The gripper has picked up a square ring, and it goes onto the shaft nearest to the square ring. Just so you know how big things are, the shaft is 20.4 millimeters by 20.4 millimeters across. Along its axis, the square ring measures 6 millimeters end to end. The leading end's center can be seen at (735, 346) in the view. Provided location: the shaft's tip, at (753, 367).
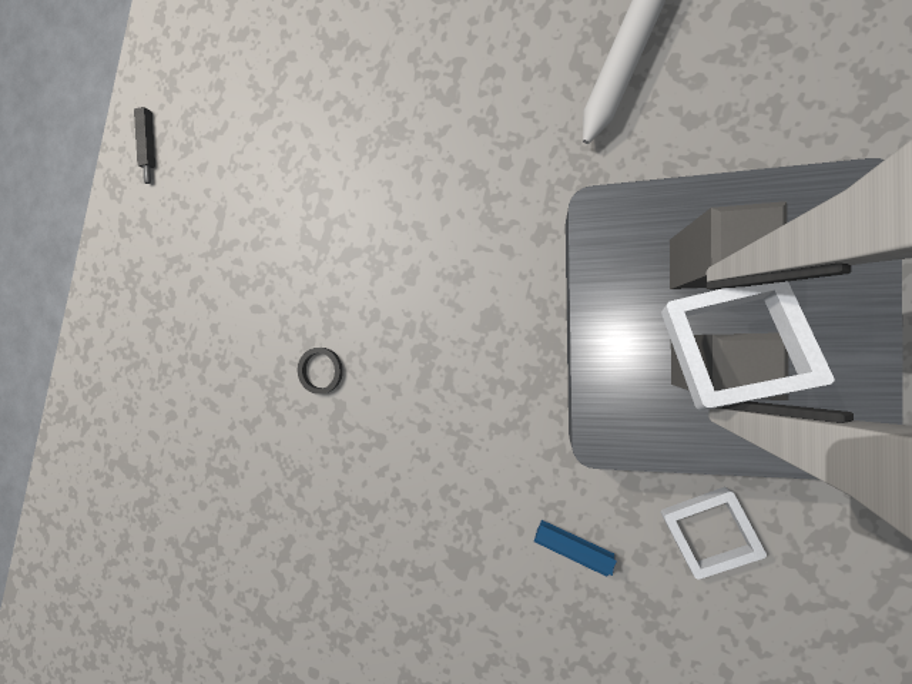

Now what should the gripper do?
Swing the square ring's tail end 16° toward the bottom of the picture and 3° to the far side, pivoting on its leading end. Roll it 13° clockwise, as seen from its tail end. Move the square ring 5.7 mm toward the bottom of the picture and 8.5 mm to the far side. Then slide it straight on.
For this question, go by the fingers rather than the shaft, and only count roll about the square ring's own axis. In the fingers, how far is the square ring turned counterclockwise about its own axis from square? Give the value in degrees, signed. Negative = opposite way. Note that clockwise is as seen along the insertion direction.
13
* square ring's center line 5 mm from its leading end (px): (742, 341)
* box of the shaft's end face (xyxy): [722, 339, 784, 394]
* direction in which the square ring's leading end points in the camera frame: [0.24, 0.26, 0.94]
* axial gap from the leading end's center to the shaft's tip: 7.8 mm
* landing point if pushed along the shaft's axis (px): (723, 345)
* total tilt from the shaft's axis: 16°
